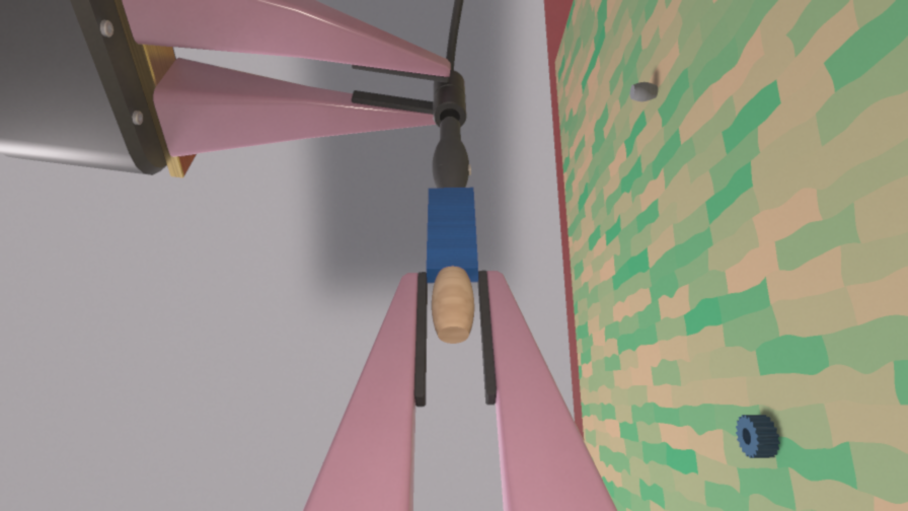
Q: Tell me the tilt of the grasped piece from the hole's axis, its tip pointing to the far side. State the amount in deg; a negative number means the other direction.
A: 0

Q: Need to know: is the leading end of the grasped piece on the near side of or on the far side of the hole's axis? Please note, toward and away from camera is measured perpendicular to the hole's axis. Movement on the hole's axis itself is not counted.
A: Near side

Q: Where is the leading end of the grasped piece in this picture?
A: (450, 122)

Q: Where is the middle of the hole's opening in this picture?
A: (449, 117)

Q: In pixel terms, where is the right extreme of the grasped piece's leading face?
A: (456, 121)

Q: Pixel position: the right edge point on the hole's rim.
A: (460, 117)

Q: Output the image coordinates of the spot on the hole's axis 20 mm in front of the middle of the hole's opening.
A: (450, 150)

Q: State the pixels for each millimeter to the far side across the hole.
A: 2.3

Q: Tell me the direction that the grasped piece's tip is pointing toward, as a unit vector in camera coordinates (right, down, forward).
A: [-0.01, -0.75, 0.66]

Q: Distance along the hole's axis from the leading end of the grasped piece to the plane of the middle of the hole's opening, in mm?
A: 7.3 mm

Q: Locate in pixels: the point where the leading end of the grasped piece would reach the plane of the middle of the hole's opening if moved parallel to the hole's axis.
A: (449, 110)
